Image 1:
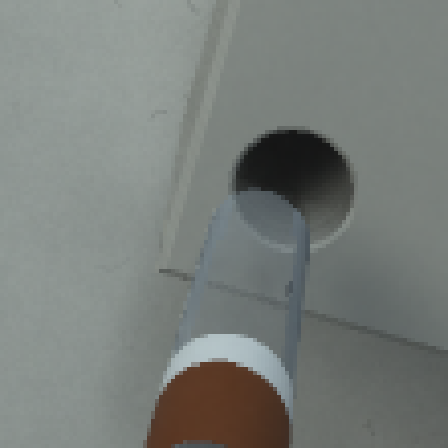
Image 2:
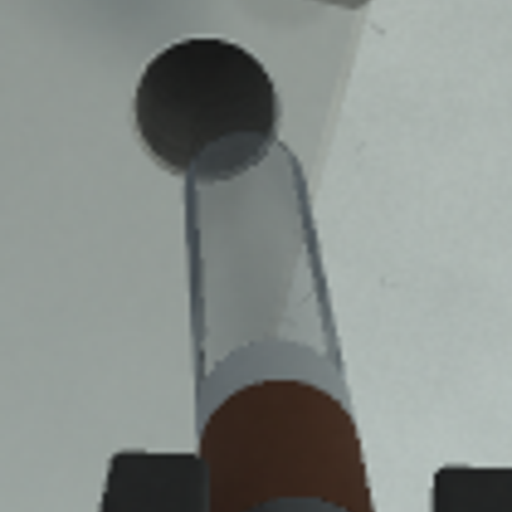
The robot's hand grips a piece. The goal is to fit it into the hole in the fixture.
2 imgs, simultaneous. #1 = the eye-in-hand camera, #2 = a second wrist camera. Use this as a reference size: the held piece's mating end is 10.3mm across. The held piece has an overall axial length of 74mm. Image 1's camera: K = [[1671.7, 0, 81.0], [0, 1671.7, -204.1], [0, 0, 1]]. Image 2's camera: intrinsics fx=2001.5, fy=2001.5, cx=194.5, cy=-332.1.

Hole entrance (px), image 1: [293, 190]
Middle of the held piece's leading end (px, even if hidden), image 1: [258, 236]
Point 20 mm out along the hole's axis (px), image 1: [295, 260]
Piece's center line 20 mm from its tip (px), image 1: [243, 315]
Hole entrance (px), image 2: [205, 108]
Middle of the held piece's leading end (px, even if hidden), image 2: [244, 185]
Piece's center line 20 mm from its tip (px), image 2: [258, 296]
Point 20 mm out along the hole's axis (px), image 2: [199, 195]
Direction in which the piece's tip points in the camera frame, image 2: [-0.03, -0.16, 0.99]
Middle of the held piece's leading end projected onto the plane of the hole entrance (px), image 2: [244, 116]
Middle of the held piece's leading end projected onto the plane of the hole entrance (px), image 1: [260, 182]
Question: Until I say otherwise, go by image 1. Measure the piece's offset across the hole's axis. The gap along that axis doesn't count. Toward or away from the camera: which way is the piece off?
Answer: Toward the camera
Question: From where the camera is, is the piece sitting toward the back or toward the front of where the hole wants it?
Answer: front
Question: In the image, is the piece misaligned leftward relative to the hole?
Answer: Yes
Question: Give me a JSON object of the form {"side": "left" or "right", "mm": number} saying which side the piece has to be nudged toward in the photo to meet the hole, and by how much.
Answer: {"side": "right", "mm": 3.6}
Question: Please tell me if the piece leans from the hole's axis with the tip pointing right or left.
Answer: Right
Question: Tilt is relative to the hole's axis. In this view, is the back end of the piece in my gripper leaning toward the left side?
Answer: Yes
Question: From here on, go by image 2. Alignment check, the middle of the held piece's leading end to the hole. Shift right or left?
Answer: Left
